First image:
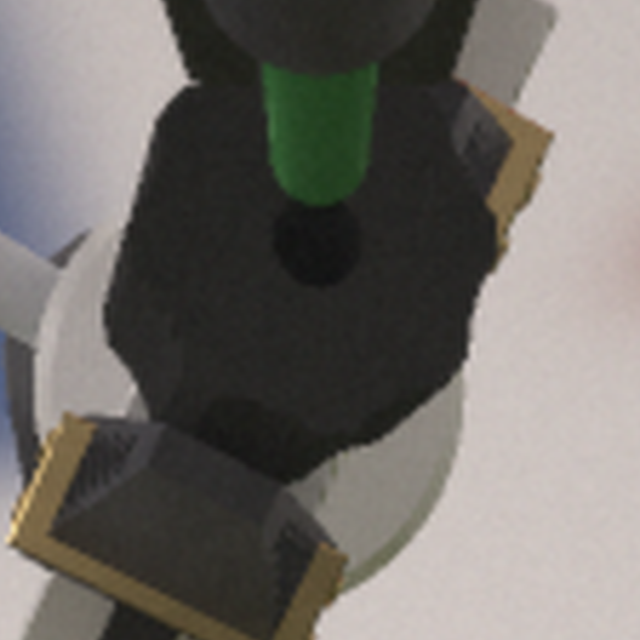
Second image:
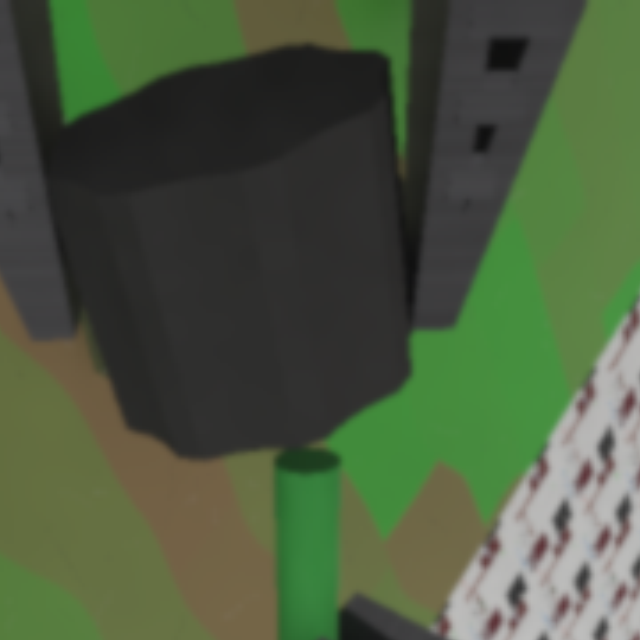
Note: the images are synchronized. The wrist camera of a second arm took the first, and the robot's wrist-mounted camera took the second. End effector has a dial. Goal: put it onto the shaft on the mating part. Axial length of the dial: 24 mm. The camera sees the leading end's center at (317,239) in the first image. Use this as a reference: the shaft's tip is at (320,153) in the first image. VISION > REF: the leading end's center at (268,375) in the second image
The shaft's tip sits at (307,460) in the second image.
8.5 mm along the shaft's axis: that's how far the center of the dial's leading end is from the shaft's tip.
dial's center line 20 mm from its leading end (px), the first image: (273,308)
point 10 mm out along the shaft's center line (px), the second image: (307,364)
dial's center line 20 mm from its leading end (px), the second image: (221,159)
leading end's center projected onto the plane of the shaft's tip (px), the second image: (270,455)
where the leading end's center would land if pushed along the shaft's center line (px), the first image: (317,213)

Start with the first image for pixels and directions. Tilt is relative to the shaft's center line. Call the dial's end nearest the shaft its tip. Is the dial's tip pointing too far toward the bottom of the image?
No

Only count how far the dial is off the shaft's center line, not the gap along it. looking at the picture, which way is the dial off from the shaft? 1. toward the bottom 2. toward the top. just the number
1

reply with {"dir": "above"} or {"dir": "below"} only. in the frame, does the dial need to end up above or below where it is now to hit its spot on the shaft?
{"dir": "above"}

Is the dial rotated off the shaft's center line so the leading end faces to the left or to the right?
right

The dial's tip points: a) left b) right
b

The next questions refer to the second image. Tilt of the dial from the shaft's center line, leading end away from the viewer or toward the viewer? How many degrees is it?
away, 9 degrees
